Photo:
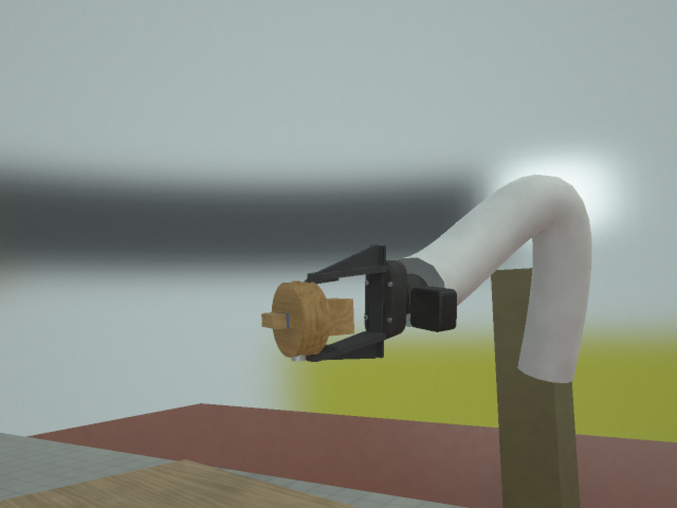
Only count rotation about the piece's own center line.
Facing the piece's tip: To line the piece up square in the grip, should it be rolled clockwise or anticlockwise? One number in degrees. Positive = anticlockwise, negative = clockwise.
-6

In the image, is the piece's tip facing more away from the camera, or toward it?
toward
